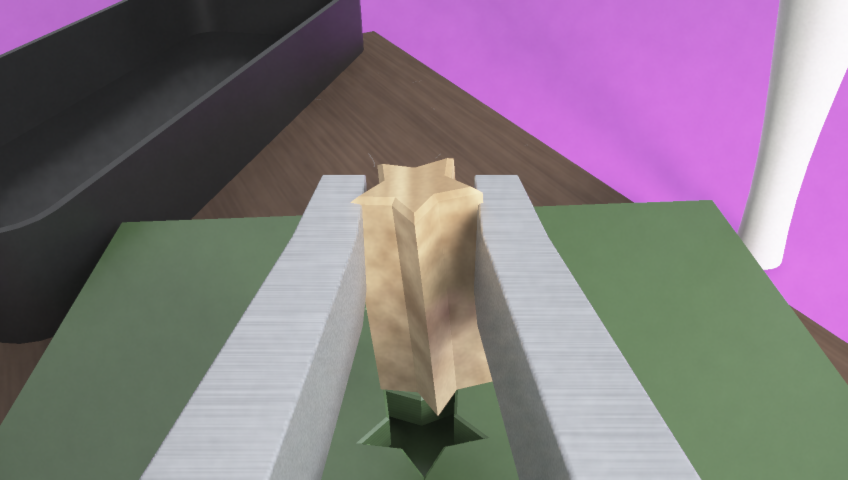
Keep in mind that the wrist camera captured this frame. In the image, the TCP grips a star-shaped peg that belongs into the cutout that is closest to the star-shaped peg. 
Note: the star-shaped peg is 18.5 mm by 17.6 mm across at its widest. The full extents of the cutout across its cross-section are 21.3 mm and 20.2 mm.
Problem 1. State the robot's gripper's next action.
Swing the star-shaped peg's top 4° right, pivoting on its bottom. Move the star-shaped peg 3 mm left and 1 mm to the far side. Then guide it straight in.
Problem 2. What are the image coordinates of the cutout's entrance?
(421, 424)
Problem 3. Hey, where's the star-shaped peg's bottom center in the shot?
(437, 375)
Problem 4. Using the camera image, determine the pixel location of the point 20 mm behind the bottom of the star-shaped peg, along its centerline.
(425, 279)
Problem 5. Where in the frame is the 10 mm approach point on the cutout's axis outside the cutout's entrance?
(420, 383)
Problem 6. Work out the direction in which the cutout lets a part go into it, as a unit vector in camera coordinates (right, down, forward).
[0.03, 0.84, 0.55]
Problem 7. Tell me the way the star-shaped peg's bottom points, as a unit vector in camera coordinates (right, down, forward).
[0.10, 0.83, 0.55]
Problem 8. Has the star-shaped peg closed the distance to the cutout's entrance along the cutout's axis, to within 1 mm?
no
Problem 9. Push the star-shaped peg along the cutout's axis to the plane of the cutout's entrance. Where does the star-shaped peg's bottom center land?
(438, 428)
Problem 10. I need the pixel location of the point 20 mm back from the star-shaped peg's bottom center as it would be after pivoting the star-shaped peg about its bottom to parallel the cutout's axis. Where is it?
(435, 279)
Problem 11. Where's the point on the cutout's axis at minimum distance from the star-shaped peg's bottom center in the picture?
(420, 371)
